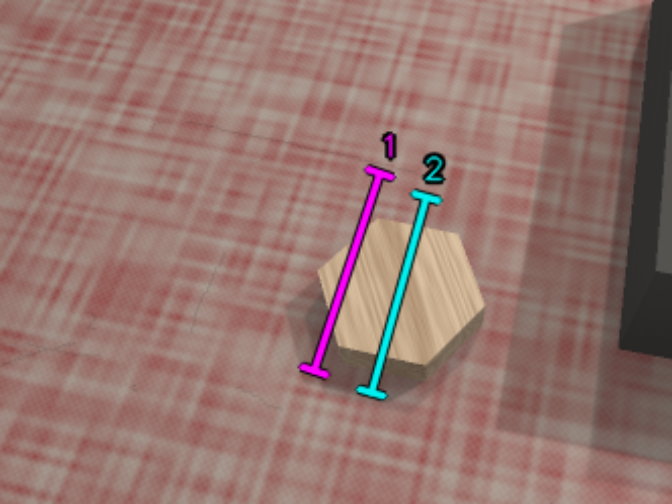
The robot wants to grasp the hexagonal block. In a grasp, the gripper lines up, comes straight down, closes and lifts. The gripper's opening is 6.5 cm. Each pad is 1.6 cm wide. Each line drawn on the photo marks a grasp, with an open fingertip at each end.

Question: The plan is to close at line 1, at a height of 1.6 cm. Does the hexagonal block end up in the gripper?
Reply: No.
